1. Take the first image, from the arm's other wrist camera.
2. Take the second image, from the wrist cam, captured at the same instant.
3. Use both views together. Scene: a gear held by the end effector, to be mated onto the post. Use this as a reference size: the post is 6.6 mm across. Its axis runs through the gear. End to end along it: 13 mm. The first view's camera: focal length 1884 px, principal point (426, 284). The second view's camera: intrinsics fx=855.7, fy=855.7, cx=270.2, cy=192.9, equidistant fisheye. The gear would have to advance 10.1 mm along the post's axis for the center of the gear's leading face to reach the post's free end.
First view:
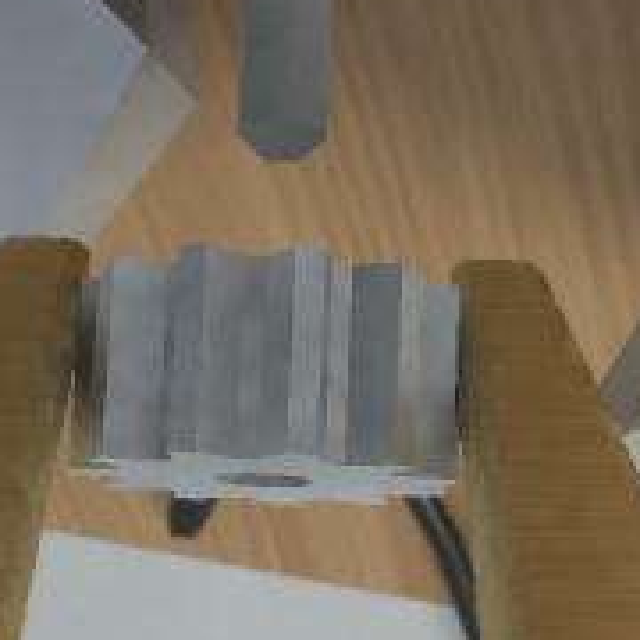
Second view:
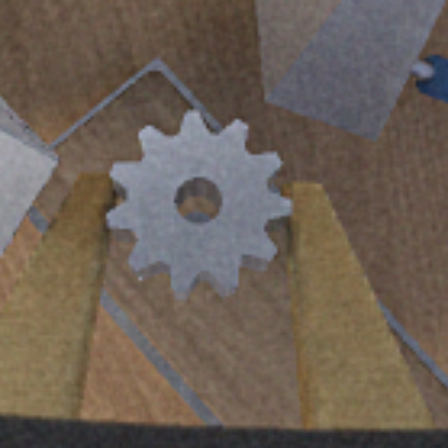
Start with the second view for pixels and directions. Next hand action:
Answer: It's lined up and straight, so slide it straight on.
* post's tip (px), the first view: (280, 155)
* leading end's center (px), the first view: (274, 291)
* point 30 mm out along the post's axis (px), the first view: (260, 573)
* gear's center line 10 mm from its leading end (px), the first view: (267, 430)
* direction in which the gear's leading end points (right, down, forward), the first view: [0.03, -0.97, 0.23]
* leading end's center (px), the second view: (197, 217)
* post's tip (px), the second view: (197, 228)
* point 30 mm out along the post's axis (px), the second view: (198, 191)
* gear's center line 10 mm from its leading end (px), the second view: (198, 205)
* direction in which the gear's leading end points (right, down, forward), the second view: [-0.09, 0.21, 0.97]
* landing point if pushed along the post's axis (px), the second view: (197, 228)
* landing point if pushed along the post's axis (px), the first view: (280, 155)
